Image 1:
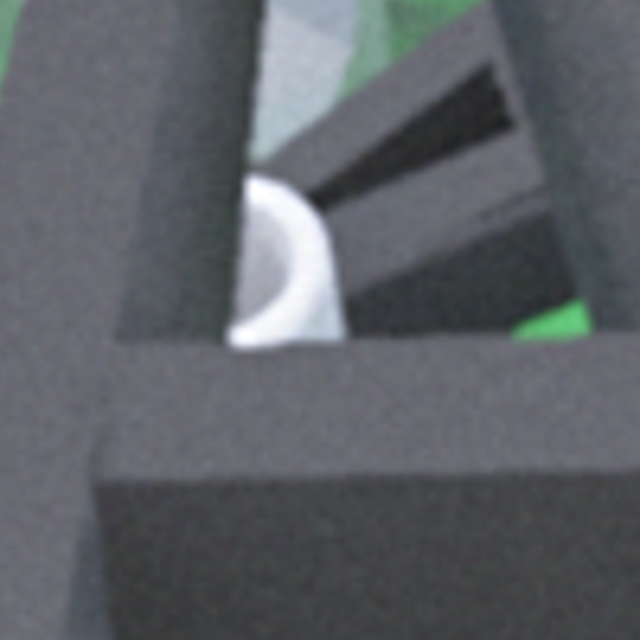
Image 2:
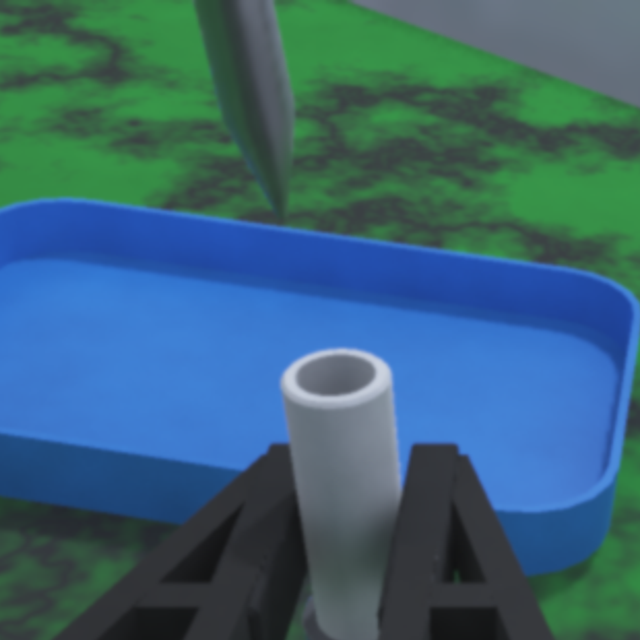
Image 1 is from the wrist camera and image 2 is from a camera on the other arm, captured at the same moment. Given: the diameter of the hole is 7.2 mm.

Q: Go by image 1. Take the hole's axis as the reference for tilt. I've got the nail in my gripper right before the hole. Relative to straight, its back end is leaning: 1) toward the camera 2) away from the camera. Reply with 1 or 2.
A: 1

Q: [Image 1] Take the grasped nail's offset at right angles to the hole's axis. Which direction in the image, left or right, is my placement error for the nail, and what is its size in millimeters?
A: Right, 3 mm

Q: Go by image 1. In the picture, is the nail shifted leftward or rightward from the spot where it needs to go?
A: It's shifted rightward.

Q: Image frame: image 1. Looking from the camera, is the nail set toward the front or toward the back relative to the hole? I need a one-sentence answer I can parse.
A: It is set toward the front.

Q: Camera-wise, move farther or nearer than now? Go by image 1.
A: Farther

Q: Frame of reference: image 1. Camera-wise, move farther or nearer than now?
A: Farther
